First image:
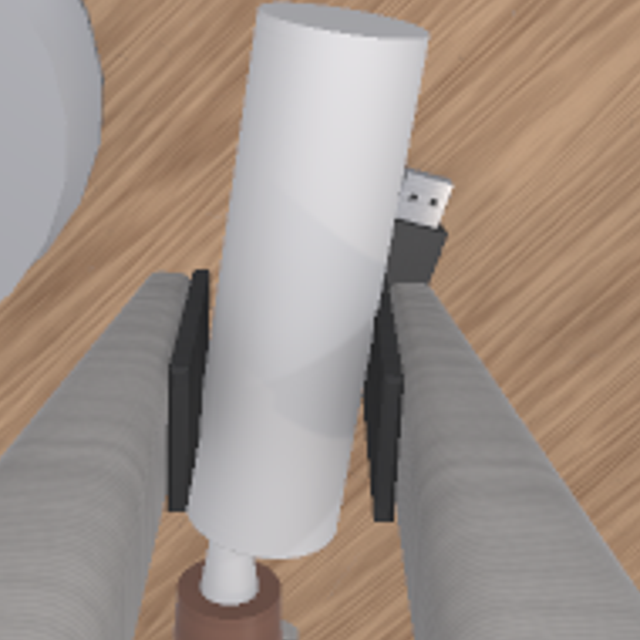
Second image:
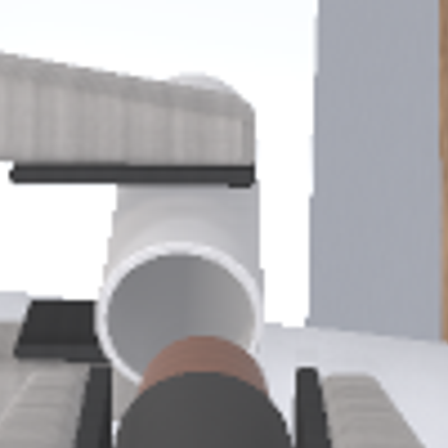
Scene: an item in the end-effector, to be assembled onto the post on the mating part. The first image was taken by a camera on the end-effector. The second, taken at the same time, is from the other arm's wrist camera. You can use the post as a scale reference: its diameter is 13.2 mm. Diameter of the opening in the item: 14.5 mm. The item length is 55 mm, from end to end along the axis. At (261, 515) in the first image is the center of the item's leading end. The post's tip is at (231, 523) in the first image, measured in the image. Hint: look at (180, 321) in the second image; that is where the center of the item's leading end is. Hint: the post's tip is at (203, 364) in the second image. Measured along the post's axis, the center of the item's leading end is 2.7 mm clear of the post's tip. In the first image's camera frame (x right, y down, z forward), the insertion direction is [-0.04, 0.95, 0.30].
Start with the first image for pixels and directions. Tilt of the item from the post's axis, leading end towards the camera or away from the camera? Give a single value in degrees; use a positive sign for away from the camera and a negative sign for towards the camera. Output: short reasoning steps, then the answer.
If it were straight, the item would be seen about 58° from end-on
It's seen about 58° from end-on
Its rear end leans 58 - 58 = 0°
=> 0
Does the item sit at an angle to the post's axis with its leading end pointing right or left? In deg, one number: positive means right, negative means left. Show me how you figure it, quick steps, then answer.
Leading end at (261, 515)
50 mm back along its center line: (335, 67)
If it were straight, that would be at (278, 63)
The difference has a component of 57.7 px right
At about 10.35 px/mm, that's 57.7 / 10.35 = 5.6 mm
Its rear end leans asin(5.6 / 50) = 6° that way, so its leading end points left
=> -6
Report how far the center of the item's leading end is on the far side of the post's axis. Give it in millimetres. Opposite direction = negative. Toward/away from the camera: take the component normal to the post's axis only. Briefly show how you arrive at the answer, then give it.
The first image: leading end at (261, 515), post at (231, 523)
The second image: leading end at (180, 321), post at (203, 364)
Let g be the gap along the axis, d the offset away from the first image's camera, and s the offset to the right in the first image
s ≈ 3.3 mm
In the first image it looks 0.9 mm out along the axis: 0.84 g + 0.54 d - 0.01 s = 0.9
In the second image it looks -2.3 mm across the axis (right is positive): 1.0 d + 0.03 s = -2.3
Solving: g = 2.7 mm, d = -2.4 mm
=> -2.4
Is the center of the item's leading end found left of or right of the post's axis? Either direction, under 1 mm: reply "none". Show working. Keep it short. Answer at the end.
Leading end at (261, 515), post at (231, 523)
Gap along the axis ≈ 2.7 mm
Pushed straight on, it lands at (260, 536)
Its miss has a component of 29.7 px right
Scale that way ≈ 9.04 px/mm
Offset = 29.7 / 9.04 = 3.3 mm
=> Right
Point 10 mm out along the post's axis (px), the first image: (233, 443)
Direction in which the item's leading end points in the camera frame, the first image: [-0.15, 0.94, 0.30]
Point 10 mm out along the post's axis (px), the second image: (204, 329)
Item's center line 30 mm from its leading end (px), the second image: (187, 207)
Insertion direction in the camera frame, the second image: [-0.02, 0.30, -0.95]
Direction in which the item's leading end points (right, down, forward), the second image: [-0.03, 0.41, -0.91]
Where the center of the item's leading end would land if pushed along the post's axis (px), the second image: (179, 331)
